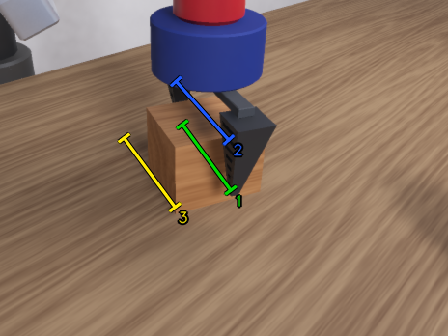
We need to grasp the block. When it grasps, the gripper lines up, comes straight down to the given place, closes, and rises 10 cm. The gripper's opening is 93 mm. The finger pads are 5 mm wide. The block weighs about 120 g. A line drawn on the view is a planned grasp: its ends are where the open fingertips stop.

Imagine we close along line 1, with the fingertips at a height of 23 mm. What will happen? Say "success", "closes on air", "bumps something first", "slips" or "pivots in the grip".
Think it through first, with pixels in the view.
Open fingertips: [182, 124] and [230, 190]
Way in: clear.
The fingers overlap it by 30 mm from their tips.
Width at the pads: 58 mm
Once gripped, the pads press on it head-on.
Weight: about 120 g
Center of mass: [203, 149], 1 mm horizontally from the middle of where it's gripped
The pads can hold that.
Answer: success
